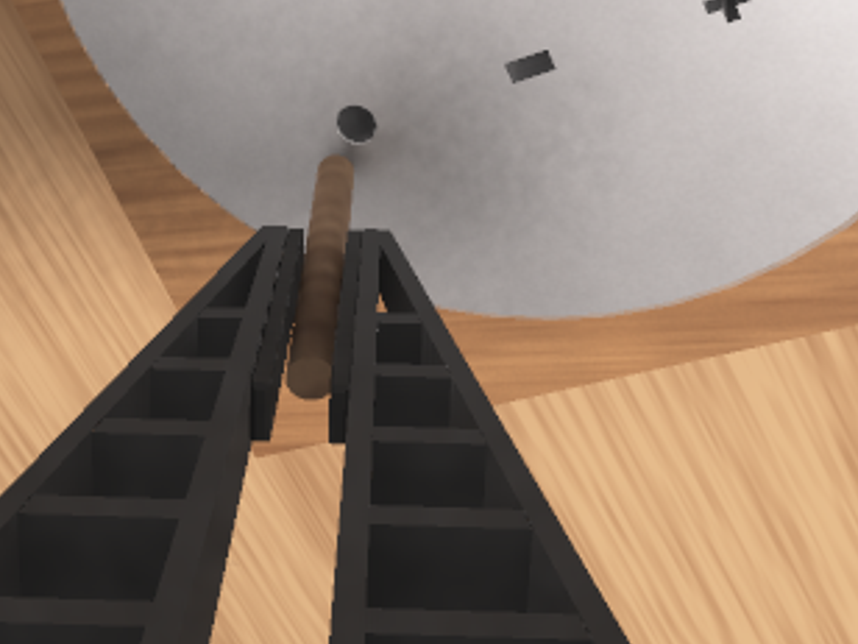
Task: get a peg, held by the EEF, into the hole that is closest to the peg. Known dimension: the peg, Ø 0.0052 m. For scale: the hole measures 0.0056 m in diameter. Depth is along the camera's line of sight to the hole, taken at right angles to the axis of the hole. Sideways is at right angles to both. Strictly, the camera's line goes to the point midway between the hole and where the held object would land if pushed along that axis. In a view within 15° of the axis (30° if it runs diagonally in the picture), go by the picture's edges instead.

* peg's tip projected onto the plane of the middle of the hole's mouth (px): (339, 165)
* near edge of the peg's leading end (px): (344, 157)
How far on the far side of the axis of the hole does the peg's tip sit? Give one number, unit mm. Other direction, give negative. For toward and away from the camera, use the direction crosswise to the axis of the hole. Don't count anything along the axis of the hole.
7
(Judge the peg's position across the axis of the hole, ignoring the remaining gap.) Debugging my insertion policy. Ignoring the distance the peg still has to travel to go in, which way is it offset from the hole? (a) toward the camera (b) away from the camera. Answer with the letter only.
b
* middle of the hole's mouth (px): (356, 124)
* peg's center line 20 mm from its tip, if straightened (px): (289, 244)
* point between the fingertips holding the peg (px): (325, 250)
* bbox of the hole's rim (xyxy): [336, 106, 375, 142]
